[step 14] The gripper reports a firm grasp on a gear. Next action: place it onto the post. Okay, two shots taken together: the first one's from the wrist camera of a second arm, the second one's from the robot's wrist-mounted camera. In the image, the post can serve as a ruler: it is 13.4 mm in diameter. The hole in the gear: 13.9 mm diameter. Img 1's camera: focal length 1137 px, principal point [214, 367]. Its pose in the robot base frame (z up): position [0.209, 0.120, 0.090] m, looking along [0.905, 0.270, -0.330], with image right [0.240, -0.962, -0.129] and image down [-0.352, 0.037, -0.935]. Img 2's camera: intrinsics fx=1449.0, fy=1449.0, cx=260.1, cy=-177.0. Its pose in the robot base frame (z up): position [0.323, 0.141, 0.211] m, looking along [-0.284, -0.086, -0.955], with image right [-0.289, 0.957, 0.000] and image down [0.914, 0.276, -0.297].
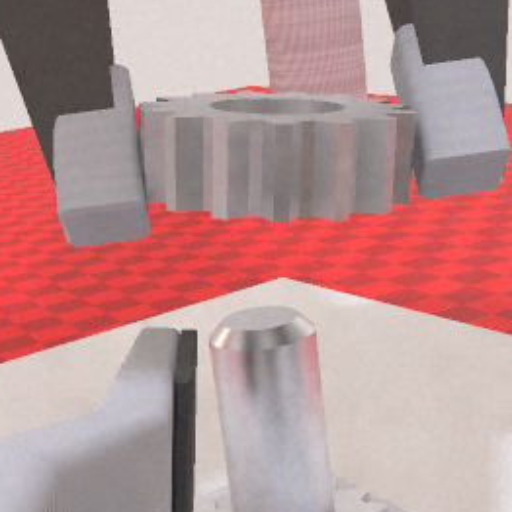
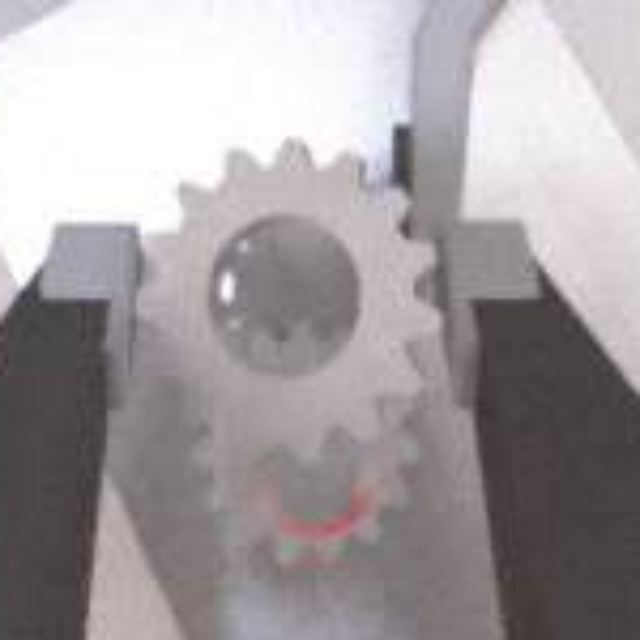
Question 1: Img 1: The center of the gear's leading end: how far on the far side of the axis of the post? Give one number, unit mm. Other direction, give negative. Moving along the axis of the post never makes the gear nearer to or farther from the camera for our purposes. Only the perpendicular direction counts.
-17.4
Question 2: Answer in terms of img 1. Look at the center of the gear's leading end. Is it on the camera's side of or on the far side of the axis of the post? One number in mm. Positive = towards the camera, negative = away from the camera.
17.4
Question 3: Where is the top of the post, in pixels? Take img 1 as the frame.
[260, 317]
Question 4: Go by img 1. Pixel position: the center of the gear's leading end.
[274, 193]
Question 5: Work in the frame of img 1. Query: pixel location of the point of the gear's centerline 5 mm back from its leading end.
[275, 145]
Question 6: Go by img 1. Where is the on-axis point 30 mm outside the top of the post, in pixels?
[229, 70]
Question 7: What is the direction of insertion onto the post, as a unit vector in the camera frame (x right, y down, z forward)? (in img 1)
[0.13, 0.94, 0.33]
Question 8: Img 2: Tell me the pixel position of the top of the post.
[313, 470]
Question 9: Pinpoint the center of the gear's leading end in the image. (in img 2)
[295, 294]
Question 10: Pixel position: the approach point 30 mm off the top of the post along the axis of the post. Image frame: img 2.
[325, 517]
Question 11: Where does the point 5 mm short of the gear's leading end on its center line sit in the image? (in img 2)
[289, 295]
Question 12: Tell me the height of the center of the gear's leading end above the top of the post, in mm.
18.6
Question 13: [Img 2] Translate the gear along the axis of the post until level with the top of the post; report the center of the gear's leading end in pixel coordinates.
[291, 292]
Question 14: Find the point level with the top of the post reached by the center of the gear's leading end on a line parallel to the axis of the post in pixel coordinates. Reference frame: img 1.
[293, 360]
